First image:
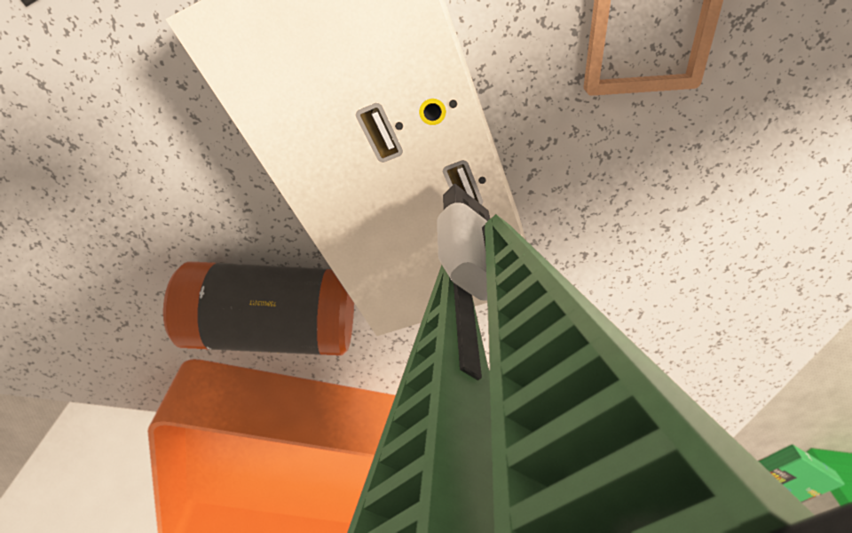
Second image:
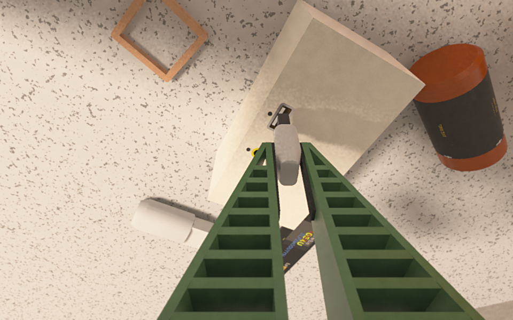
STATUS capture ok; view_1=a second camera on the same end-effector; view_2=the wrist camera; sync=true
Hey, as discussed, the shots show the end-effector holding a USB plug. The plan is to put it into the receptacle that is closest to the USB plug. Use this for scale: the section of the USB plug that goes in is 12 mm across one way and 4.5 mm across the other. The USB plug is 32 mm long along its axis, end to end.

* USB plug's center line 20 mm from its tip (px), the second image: (286,153)
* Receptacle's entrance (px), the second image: (280,118)
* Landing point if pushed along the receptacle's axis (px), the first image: (464,188)
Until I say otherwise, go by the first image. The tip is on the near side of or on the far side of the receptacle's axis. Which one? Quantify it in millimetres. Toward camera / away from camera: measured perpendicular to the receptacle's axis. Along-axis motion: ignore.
Far side, 0.7 mm
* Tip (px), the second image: (282,125)
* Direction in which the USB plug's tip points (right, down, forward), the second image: [0.00, -0.60, 0.80]
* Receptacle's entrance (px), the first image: (463,186)
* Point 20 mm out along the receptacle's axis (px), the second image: (283,143)
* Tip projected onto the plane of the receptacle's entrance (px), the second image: (281,117)
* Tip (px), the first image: (465,202)
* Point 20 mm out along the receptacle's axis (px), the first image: (468,227)
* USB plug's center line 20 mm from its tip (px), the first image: (471,248)
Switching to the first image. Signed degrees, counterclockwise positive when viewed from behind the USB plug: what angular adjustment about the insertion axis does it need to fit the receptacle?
-27.3
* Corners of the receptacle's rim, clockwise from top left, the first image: (446,170), (463,163), (479,202), (462,208)
